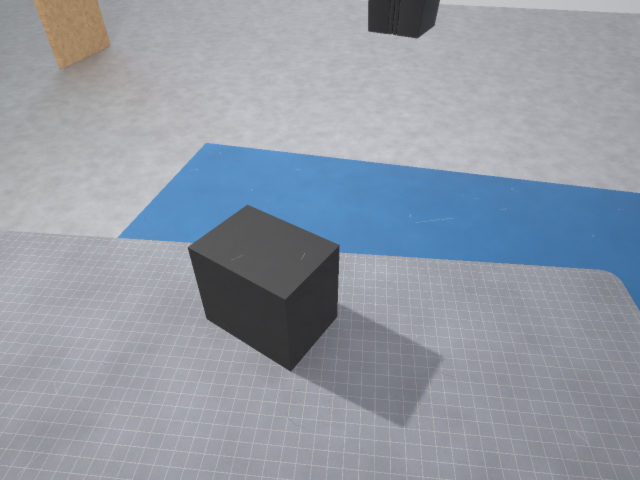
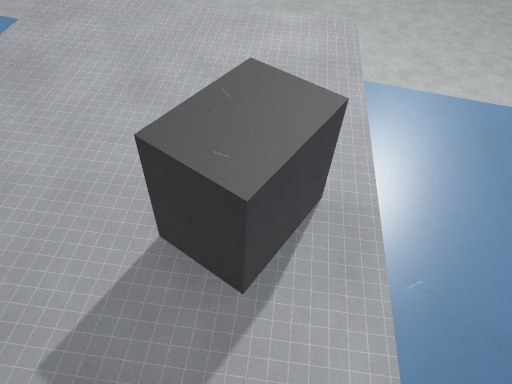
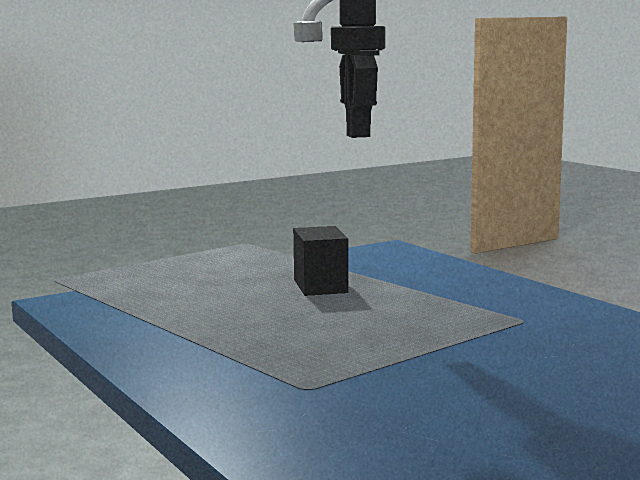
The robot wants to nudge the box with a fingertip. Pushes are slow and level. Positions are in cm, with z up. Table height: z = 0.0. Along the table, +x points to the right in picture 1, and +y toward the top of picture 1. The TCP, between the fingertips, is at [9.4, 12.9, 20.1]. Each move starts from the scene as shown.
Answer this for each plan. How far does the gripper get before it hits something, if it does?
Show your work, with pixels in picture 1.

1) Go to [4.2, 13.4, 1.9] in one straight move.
Path of the gripper's tip: [401, 28] to [298, 300]
Height above the table: 20.1 cm to 1.9 cm
After 13.6 cm, a finger hits the box at [325, 238].
Answer: About 13.6 cm

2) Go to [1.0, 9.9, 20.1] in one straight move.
Path of the gripper's tip: [401, 28] to [195, 49]
Height above the table: 20.1 cm to 20.1 cm
Nothing is in the way.
Answer: All the way

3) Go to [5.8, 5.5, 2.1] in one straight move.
Path of the gripper's tip: [401, 28] to [319, 401]
Height above the table: 20.1 cm to 2.1 cm
Nothing is in the way.
Answer: All the way
